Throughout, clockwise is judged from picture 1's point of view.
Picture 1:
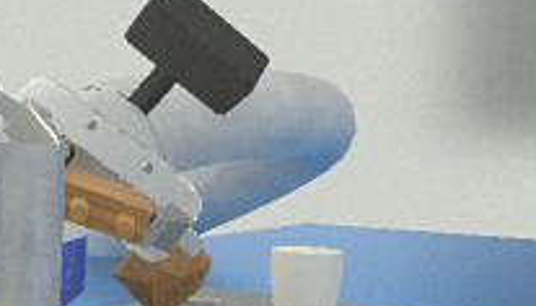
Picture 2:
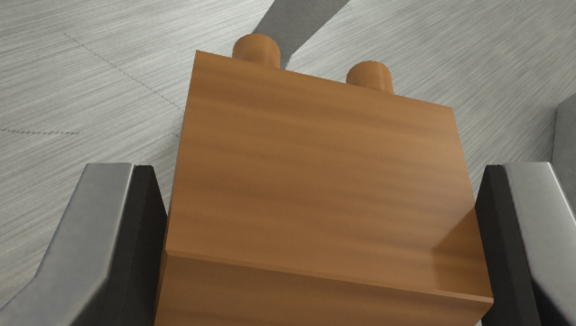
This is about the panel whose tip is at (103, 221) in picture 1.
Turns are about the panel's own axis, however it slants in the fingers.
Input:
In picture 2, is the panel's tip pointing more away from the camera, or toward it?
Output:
Away
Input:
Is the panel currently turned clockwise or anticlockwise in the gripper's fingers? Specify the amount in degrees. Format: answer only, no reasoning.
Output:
Anticlockwise, 17 degrees
